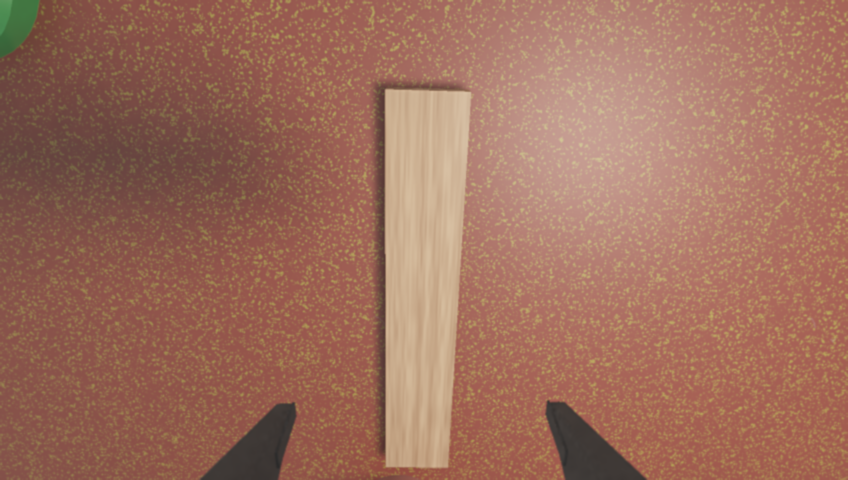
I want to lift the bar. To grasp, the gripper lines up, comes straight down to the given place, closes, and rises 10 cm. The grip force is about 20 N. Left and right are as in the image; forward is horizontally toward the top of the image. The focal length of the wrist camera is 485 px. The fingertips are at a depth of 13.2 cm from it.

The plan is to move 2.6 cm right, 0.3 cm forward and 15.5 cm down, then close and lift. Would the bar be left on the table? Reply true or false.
true

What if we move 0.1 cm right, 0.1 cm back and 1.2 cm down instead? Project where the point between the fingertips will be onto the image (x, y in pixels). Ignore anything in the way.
(423, 380)

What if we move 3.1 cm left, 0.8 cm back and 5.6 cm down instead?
(340, 322)

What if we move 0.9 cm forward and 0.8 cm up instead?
(421, 401)

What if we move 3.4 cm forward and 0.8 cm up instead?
(421, 313)

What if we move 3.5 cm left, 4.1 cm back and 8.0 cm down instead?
(343, 356)

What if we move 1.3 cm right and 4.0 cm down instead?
(458, 327)
